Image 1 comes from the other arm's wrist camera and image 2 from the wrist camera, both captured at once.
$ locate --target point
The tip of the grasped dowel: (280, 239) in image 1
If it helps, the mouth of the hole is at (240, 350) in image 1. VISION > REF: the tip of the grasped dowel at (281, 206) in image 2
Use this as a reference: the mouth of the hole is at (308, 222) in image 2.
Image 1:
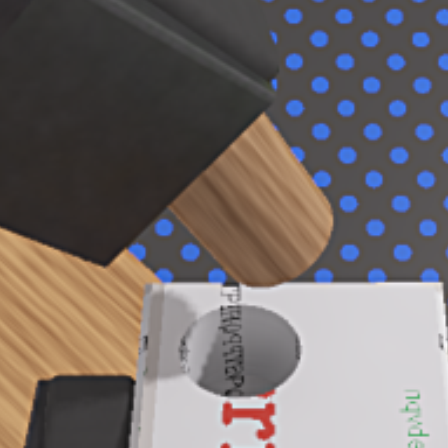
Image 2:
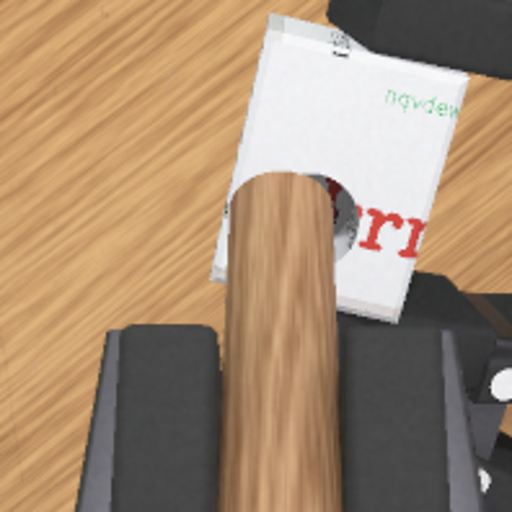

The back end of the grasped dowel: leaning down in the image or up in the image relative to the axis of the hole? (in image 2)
down

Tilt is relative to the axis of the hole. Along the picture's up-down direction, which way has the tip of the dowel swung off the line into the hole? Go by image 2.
Upward

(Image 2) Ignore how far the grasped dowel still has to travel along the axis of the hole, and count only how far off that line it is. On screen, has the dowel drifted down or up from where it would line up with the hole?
Up

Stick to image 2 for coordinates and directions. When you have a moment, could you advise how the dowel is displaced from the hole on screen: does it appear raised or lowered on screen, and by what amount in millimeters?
Raised, 5.0 mm

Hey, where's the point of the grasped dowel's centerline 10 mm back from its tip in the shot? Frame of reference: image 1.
(229, 176)

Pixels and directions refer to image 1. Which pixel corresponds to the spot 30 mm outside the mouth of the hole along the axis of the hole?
(226, 110)

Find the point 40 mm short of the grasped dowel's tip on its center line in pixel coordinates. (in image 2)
(280, 498)

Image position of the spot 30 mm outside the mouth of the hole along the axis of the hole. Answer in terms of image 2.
(311, 303)

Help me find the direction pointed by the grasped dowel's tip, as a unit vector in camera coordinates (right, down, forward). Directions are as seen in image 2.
[0.01, -0.76, 0.65]

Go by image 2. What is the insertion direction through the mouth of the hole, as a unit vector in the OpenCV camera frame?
[0.02, -0.38, 0.92]

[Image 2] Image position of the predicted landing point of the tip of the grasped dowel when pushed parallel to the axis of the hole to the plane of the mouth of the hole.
(281, 182)

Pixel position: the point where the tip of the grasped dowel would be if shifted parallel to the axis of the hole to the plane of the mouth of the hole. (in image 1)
(281, 318)

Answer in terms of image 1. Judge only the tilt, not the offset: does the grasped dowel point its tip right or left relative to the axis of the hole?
right
